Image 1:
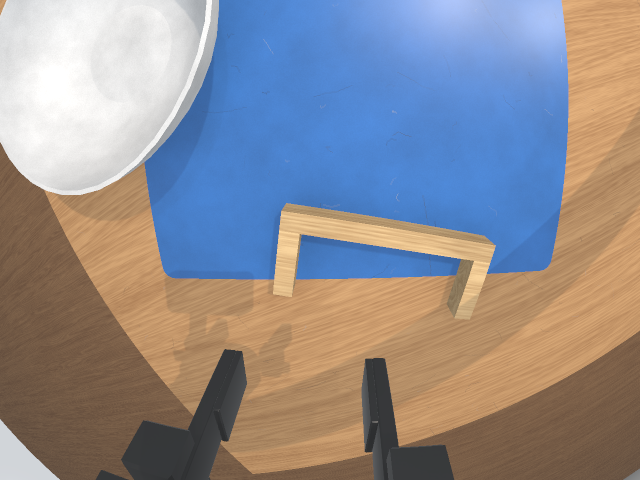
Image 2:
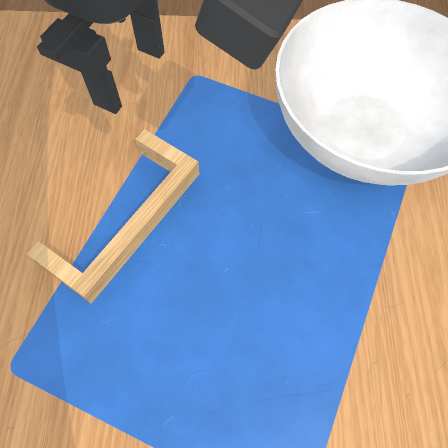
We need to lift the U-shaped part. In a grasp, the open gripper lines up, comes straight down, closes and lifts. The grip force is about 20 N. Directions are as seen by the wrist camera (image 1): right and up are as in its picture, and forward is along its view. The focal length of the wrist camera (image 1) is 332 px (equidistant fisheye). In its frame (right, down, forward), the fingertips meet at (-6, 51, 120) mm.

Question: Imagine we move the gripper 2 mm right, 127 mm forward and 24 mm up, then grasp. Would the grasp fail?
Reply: Yes

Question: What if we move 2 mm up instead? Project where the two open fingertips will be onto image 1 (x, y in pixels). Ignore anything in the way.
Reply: (244, 361) and (363, 368)

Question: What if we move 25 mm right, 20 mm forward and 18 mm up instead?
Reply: (310, 313) and (414, 315)

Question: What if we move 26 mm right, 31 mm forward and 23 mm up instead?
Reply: (312, 298) and (410, 300)

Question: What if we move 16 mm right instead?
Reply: (286, 369) and (404, 372)

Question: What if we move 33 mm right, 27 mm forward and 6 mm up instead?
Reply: (328, 335) and (425, 336)

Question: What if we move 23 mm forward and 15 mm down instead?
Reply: (257, 378) and (356, 384)

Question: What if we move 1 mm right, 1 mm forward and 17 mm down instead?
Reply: (250, 403) and (363, 410)
